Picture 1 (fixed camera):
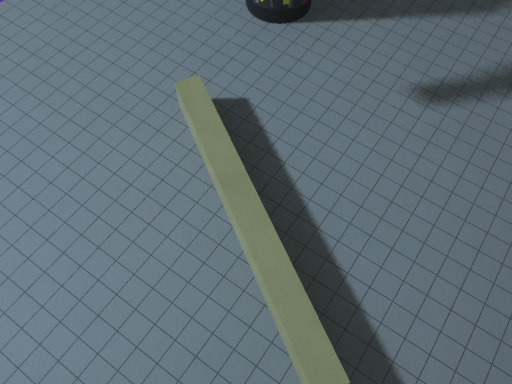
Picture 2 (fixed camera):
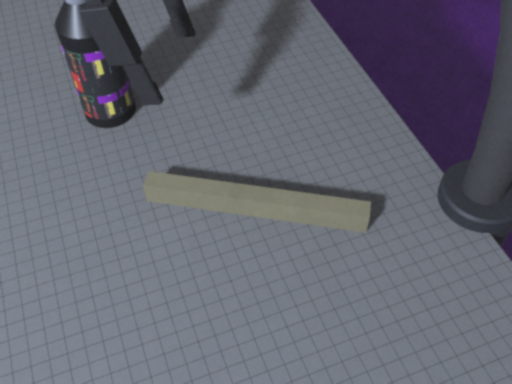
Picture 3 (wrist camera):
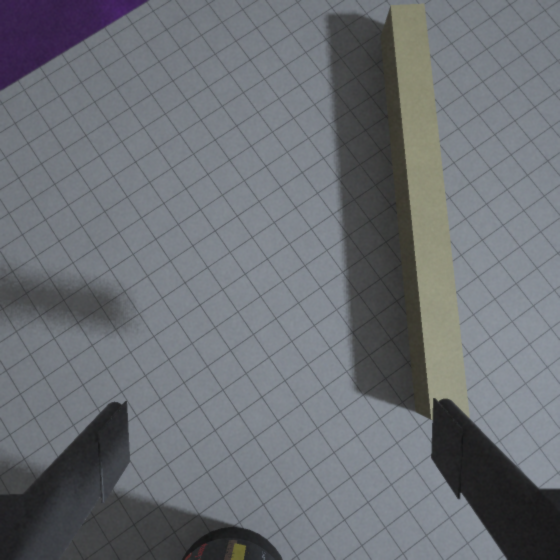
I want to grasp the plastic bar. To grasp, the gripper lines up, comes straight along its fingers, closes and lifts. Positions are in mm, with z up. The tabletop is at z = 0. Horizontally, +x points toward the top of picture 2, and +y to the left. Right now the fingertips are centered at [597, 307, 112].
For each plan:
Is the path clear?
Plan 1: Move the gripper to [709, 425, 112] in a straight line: No
